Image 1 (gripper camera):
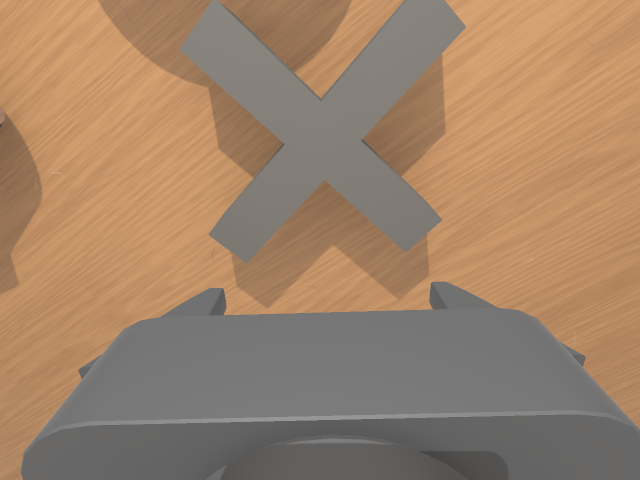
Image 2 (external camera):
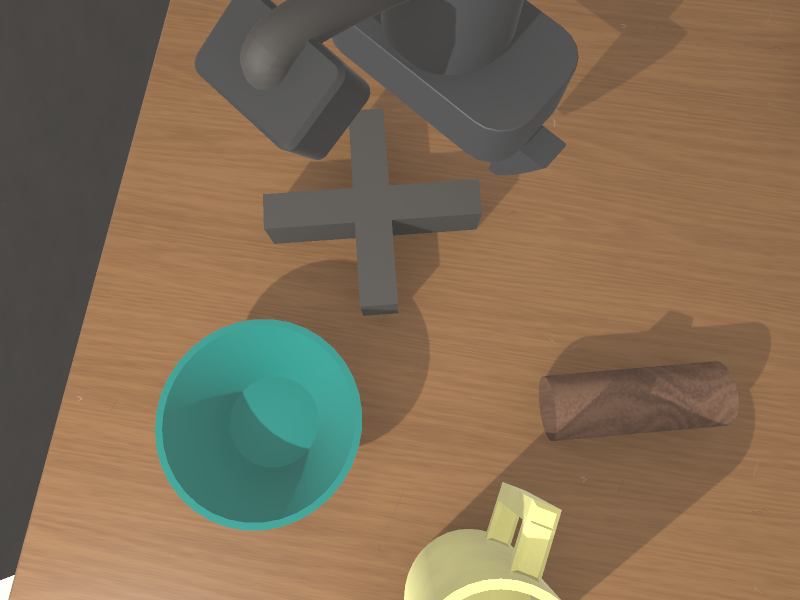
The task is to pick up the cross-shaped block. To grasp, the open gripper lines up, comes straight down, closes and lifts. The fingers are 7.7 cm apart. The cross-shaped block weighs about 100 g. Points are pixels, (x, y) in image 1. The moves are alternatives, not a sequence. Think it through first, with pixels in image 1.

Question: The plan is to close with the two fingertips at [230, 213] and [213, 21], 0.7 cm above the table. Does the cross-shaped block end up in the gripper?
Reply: Way in: a finger hits the cross-shaped block at [210, 236].
Answer: No.

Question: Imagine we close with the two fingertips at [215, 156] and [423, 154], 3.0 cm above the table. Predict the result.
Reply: Way in: clear.
Between the pads: nothing. They close 0.3 cm short of it.
Answer: The fingers miss it, and close on air.
